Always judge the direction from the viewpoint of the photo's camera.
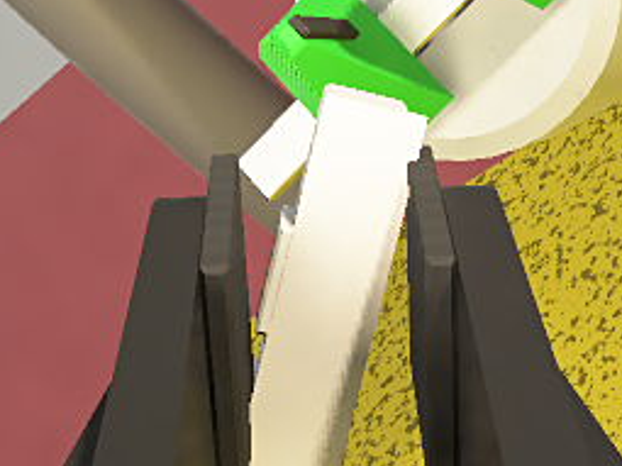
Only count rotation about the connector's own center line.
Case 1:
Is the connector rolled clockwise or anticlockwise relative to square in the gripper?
clockwise
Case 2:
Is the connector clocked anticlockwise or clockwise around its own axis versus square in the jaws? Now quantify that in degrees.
clockwise, 16.7°
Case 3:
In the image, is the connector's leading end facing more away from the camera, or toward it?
away
